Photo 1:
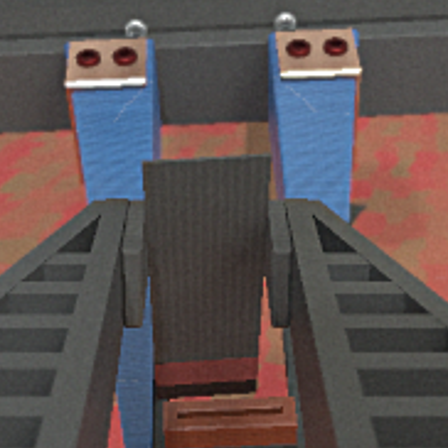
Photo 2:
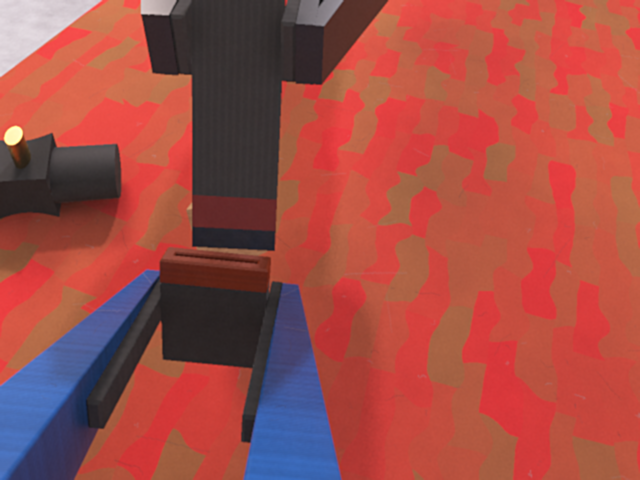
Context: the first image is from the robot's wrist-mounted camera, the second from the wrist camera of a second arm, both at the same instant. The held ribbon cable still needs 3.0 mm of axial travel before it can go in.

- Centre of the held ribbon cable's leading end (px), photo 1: (206, 394)
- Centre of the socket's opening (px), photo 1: (229, 411)
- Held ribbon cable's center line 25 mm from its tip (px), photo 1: (206, 299)
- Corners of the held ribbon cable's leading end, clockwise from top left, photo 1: (156, 395), (256, 388), (256, 393), (156, 399)
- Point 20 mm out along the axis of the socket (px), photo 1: (226, 324)
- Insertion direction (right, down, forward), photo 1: [0.04, 0.75, 0.66]
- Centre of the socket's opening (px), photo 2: (216, 257)
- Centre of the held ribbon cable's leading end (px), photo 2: (233, 248)
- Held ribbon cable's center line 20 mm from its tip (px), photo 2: (235, 142)
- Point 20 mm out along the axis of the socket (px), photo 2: (218, 158)
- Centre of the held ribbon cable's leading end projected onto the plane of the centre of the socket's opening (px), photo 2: (233, 262)
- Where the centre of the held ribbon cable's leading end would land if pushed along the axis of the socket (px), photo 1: (207, 406)
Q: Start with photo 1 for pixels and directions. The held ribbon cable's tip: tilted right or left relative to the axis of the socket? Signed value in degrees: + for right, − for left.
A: -2
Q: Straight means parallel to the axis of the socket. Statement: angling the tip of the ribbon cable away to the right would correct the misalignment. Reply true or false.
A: true
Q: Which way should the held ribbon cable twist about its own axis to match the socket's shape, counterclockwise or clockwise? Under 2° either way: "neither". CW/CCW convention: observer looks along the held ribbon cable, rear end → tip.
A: Clockwise
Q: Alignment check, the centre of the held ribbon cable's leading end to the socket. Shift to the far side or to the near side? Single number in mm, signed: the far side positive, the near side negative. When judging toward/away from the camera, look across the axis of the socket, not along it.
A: -1
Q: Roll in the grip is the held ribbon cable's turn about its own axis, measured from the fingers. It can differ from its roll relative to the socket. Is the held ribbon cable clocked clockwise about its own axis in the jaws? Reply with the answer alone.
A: No
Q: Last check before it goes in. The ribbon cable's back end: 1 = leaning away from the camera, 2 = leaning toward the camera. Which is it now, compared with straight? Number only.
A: 2
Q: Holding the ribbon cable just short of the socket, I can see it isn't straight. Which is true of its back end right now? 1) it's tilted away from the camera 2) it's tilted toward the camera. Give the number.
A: 2
